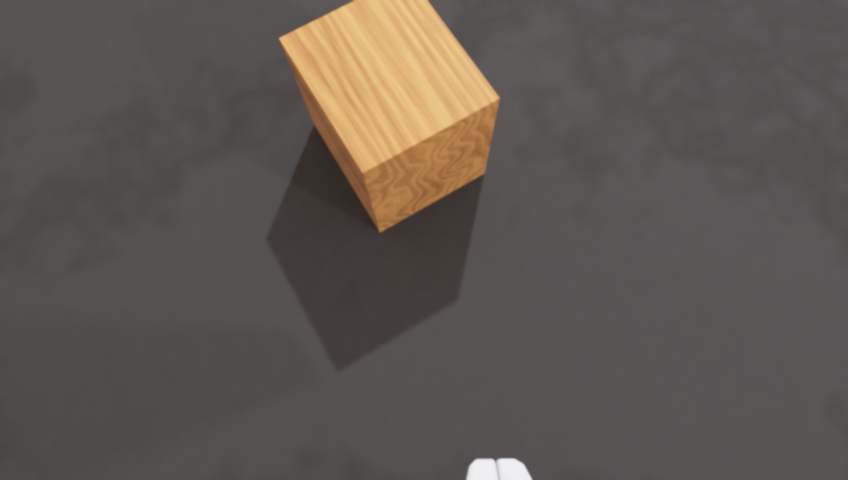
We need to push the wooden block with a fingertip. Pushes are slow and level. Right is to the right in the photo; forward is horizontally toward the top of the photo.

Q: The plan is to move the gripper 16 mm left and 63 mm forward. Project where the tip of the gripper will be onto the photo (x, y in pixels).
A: (401, 140)

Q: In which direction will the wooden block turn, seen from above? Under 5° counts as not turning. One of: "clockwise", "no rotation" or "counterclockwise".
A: no rotation

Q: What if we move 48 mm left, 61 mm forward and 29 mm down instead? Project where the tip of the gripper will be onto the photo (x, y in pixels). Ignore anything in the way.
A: (284, 201)

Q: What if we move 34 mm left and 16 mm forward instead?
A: (300, 375)

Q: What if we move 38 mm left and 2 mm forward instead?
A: (273, 458)

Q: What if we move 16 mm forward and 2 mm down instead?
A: (490, 379)
